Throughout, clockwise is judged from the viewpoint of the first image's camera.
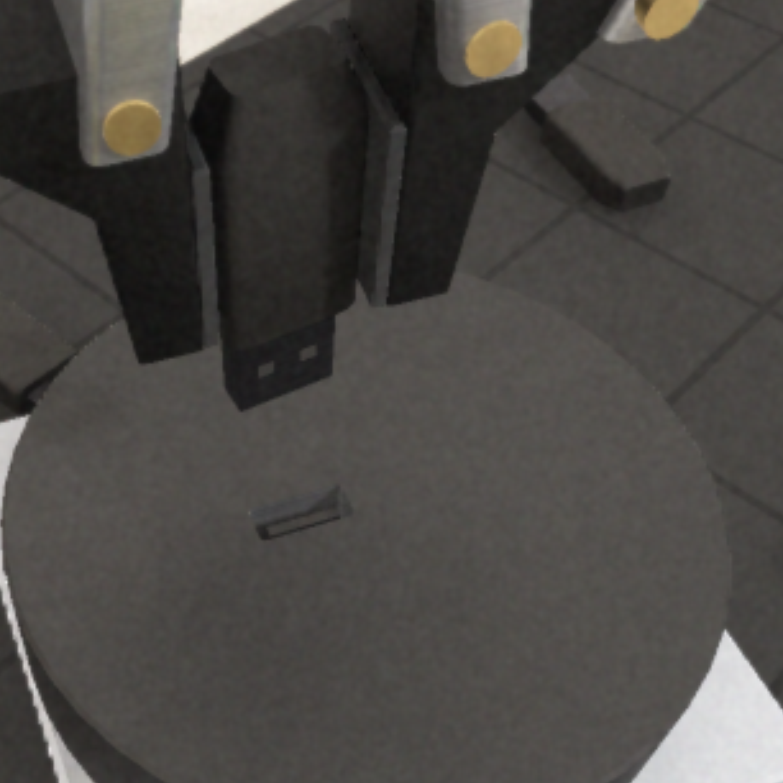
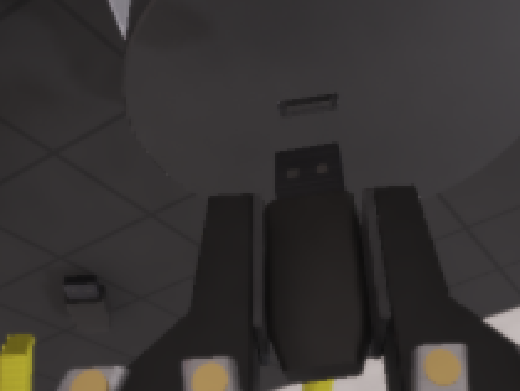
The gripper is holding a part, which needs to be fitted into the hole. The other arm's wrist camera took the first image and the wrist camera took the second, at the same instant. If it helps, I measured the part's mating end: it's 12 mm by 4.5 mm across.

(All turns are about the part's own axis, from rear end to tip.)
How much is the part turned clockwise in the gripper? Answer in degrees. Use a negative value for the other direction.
-10
